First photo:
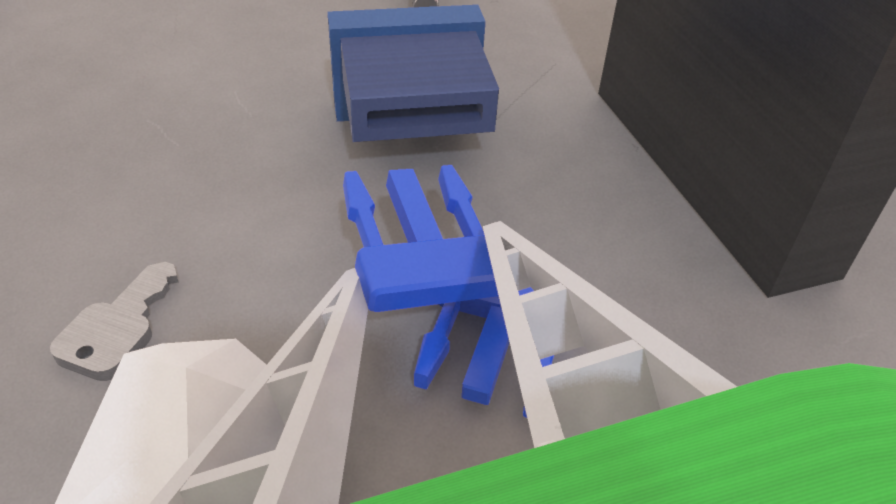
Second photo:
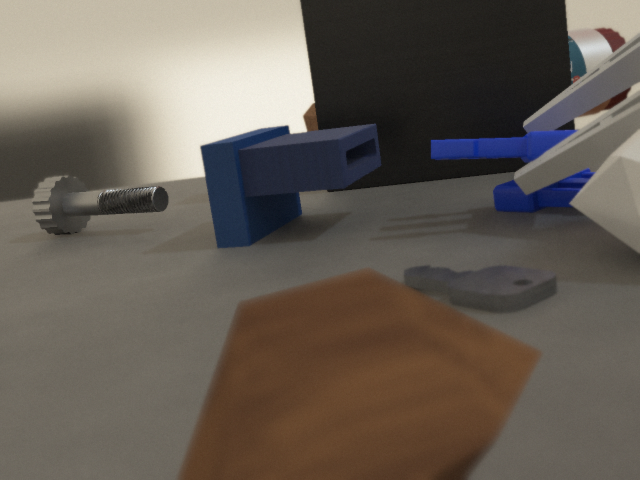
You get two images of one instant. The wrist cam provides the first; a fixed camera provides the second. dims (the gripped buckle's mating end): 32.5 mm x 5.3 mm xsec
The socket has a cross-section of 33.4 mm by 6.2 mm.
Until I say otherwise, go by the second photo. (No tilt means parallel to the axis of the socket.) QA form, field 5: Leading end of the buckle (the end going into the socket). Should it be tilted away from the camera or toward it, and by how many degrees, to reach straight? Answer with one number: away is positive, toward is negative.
9°
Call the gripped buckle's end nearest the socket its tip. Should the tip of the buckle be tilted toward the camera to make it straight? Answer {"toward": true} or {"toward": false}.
{"toward": false}
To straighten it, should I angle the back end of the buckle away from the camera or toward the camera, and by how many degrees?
Toward the camera, 9 degrees
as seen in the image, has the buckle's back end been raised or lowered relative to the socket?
it's been lowered.
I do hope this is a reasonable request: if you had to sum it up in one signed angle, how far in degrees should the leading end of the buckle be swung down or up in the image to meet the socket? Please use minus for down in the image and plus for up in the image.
-4°
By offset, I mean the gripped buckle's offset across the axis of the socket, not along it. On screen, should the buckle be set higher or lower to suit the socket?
higher
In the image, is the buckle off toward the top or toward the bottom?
Bottom
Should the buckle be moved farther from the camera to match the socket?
Yes
